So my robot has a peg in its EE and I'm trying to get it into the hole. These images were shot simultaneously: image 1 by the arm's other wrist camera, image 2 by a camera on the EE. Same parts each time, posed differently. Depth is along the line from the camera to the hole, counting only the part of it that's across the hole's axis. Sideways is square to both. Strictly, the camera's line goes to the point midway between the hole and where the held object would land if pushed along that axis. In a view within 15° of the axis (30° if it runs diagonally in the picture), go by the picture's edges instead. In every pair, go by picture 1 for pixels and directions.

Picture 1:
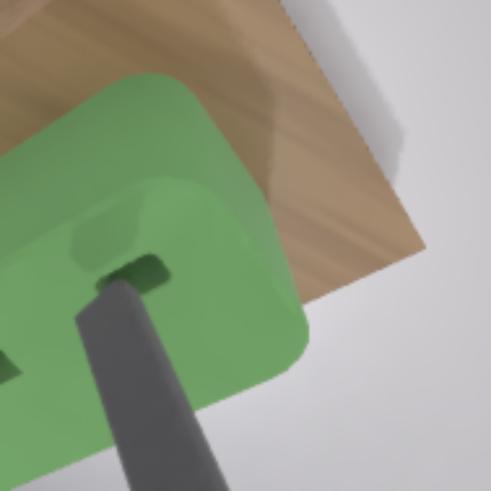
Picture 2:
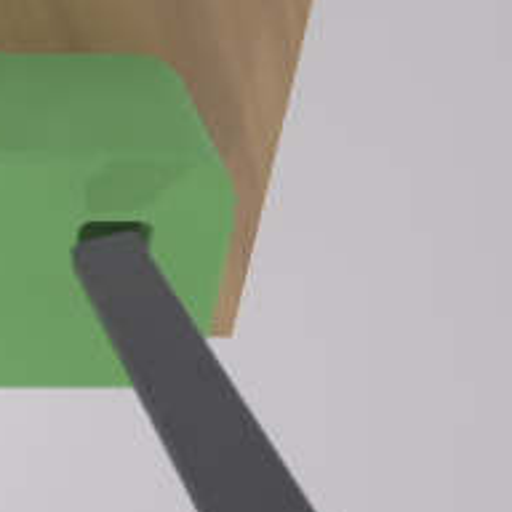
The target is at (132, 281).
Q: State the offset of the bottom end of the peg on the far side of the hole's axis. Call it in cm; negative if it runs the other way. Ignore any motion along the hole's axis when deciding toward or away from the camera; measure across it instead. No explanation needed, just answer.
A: -0.17
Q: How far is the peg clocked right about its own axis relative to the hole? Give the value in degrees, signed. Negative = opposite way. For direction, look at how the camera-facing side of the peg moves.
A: -9
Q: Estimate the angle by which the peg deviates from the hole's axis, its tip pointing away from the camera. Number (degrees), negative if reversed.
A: 5
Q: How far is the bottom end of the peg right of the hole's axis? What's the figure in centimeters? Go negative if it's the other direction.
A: -0.43

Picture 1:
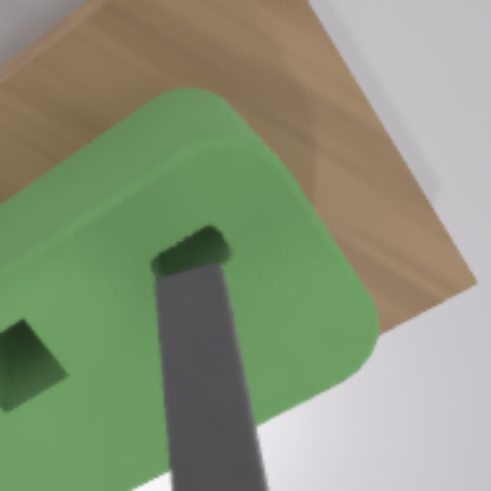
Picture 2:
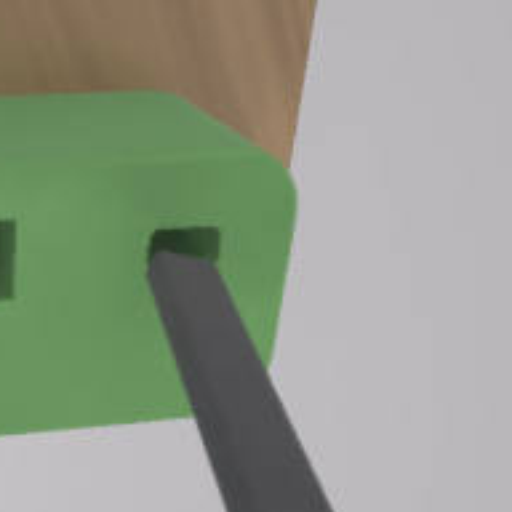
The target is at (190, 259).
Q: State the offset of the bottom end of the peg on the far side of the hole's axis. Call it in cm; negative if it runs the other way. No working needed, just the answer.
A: 0.23
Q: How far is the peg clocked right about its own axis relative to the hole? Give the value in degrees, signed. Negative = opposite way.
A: 14
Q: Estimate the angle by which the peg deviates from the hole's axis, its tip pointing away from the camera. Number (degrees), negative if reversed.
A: -9
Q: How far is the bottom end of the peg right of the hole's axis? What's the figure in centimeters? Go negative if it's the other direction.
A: -0.13

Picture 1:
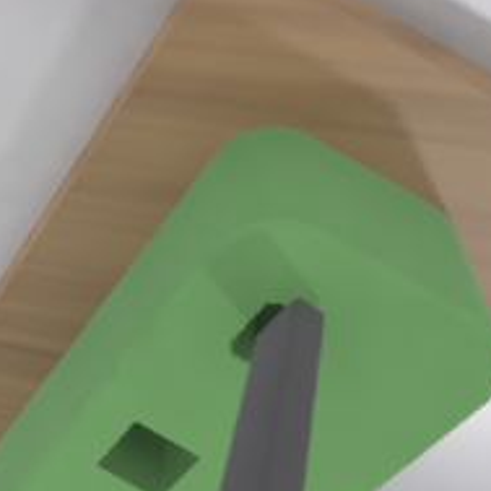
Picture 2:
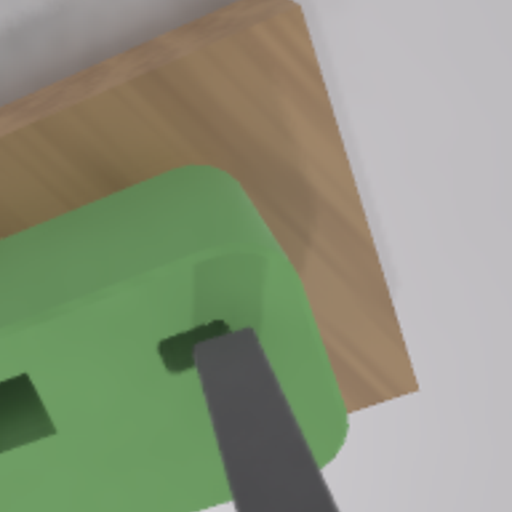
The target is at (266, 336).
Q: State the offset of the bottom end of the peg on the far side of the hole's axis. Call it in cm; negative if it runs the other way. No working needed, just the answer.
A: -0.26
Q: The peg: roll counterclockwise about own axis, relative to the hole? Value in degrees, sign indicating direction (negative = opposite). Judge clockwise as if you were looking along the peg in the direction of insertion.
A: -2
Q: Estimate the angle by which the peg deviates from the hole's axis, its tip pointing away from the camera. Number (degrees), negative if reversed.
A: 5
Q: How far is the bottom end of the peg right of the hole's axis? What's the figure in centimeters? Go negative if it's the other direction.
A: 0.33

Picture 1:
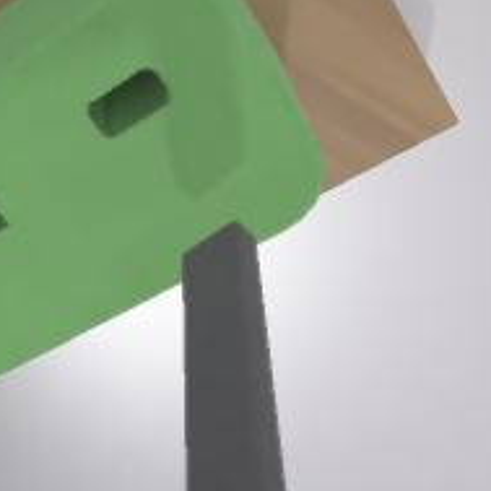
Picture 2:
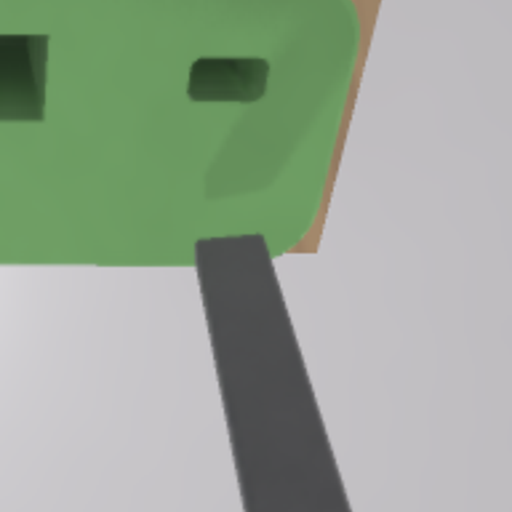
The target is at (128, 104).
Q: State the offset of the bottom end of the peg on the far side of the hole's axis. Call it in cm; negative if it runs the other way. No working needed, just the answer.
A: 1.96
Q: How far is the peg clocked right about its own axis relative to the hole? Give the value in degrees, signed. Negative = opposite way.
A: -10
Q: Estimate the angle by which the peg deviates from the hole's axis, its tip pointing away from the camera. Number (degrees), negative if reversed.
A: -6
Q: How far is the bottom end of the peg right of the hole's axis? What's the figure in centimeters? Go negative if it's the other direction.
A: 0.96

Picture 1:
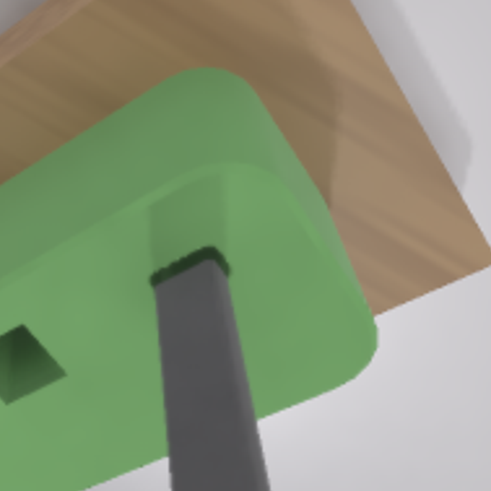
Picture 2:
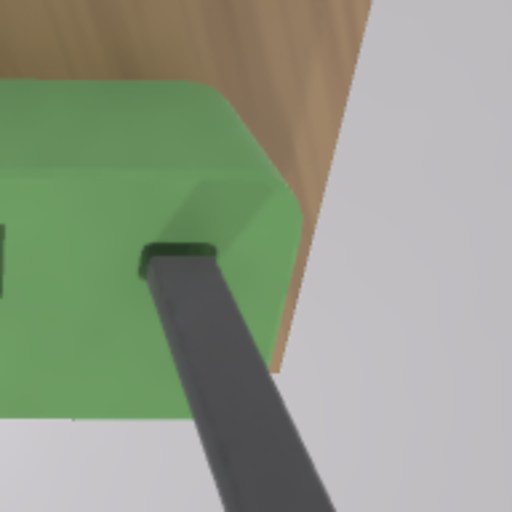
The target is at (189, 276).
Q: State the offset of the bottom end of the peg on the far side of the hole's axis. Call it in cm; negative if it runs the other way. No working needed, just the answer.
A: 0.00
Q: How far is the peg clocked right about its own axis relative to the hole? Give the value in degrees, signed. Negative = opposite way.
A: 0
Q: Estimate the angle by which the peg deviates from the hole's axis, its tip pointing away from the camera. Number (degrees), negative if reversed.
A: 0
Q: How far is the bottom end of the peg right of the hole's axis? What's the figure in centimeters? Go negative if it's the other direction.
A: 0.00
